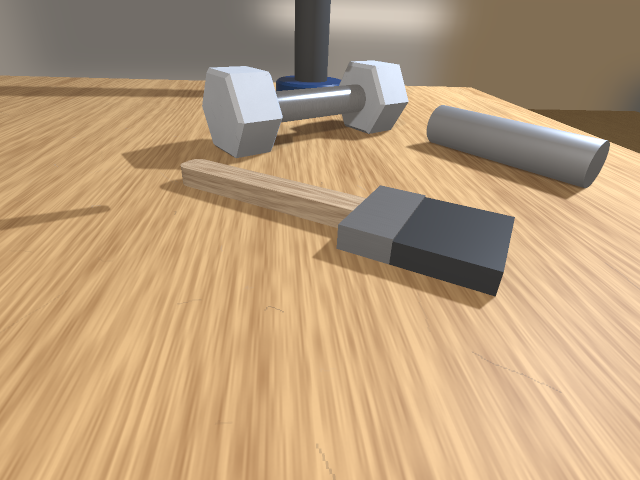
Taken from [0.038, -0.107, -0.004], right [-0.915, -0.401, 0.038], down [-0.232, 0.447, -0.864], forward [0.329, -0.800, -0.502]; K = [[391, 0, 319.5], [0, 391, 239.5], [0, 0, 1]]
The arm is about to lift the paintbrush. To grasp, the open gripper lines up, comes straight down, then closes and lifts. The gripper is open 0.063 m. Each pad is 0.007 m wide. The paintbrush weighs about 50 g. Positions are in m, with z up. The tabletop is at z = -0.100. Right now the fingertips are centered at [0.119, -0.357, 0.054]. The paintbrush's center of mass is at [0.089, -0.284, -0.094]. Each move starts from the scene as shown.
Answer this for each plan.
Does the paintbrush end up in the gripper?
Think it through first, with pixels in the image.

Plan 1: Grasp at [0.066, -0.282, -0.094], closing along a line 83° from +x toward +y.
Open fingertips: [377, 254] and [423, 204]
Their height above the table: 0.006 m
Way in: clear.
The fingers overlap it by 0.007 m from their tips.
Width at the pads: 0.055 m
Once gripped, the pads press on it head-on.
Weight: about 50 g
Center of mass: [359, 214], 0.025 m horizontally from the middle of where it's gripped
The pads can hold that.
Answer: Yes.

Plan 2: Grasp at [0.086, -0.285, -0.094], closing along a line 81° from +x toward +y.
Open fingertips: [334, 239] and [390, 195]
Their height above the table: 0.006 m
Way in: clear.
The fingers overlap it by 0.007 m from their tips.
Width at the pads: 0.055 m
Once gripped, the pads press on it head-on.
Weight: about 50 g
Center of mass: [359, 214], 0.002 m horizontally from the middle of where it's gripped
The pads can hold that.
Answer: Yes.

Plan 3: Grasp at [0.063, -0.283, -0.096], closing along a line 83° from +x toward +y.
Open fingertips: [384, 258] and [428, 207]
Their height above the table: 0.004 m
Way in: clear.
The fingers overlap it by 0.009 m from their tips.
Width at the pads: 0.055 m
Once gripped, the pads press on it head-on.
Weight: about 50 g
Center of mass: [359, 214], 0.026 m horizontally from the middle of where it's gripped
The pads can hold that.
Answer: Yes.
